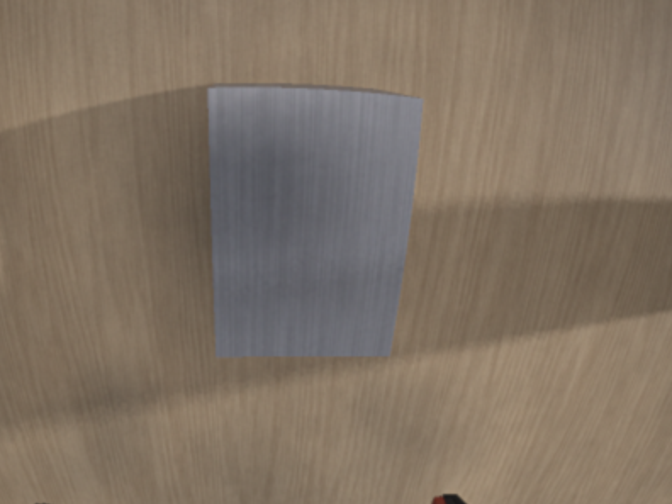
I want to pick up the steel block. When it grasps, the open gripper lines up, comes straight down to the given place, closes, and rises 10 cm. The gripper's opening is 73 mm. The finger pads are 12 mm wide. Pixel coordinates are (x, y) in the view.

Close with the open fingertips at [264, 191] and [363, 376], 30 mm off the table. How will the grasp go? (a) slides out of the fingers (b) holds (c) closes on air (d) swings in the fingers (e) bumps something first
e
